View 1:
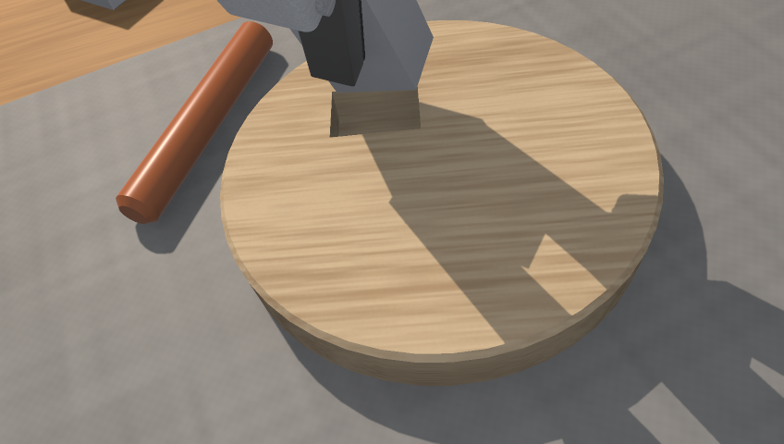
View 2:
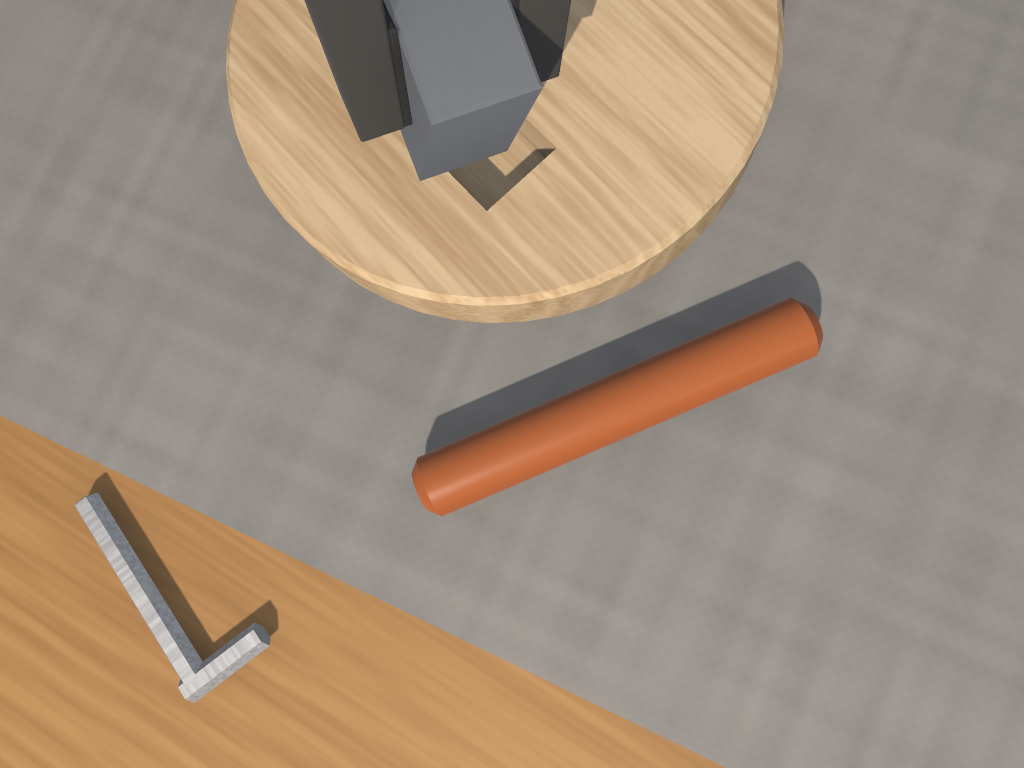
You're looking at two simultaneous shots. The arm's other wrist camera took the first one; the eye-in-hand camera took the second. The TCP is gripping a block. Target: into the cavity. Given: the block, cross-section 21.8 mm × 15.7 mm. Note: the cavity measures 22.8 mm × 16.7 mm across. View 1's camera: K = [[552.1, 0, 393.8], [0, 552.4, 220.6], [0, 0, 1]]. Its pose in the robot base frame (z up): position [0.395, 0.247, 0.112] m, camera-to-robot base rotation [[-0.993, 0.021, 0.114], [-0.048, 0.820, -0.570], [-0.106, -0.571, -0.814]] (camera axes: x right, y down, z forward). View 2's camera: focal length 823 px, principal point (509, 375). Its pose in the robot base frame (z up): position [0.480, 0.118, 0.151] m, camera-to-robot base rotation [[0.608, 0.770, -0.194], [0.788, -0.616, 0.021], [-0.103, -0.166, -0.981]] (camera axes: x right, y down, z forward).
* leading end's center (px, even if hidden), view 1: (385, 66)
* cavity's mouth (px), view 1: (374, 109)
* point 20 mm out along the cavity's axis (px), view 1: (362, 44)
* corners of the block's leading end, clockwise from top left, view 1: (358, 46), (431, 40), (415, 89), (340, 92)
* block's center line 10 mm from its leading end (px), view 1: (367, 37)
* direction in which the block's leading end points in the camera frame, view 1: [0.39, 0.45, 0.80]
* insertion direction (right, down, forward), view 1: [0.11, 0.57, 0.81]
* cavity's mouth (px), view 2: (479, 136)
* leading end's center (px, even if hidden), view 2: (440, 105)
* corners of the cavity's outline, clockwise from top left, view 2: (403, 125), (471, 64), (556, 148), (486, 211)
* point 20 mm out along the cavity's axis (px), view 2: (461, 78)
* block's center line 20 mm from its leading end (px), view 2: (450, 59)
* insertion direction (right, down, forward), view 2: [0.10, 0.17, 0.98]
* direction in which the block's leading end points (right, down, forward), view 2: [-0.16, 0.00, 0.99]
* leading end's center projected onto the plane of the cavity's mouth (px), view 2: (451, 133)
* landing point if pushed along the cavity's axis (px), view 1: (390, 99)
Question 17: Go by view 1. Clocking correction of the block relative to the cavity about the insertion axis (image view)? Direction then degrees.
CCW 21 deg
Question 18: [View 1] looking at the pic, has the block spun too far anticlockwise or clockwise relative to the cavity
clockwise
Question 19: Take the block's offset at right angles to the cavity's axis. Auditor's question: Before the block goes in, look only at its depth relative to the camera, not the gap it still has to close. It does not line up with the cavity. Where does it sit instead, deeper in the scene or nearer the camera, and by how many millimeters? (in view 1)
Deeper in the scene, 2.8 mm
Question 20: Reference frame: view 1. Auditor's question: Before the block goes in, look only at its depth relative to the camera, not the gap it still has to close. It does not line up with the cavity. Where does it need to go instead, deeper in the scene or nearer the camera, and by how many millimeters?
Nearer the camera, 2.8 mm
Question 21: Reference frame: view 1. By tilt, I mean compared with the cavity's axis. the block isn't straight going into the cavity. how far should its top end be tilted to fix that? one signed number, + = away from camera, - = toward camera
+3°
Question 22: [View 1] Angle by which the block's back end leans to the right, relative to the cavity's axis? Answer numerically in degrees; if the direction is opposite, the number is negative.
-17
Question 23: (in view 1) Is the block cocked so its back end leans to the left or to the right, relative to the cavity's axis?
left
